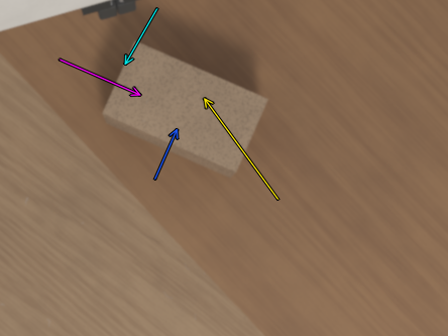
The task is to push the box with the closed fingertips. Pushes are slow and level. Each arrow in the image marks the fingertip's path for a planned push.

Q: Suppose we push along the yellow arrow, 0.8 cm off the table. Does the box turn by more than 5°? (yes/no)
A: yes
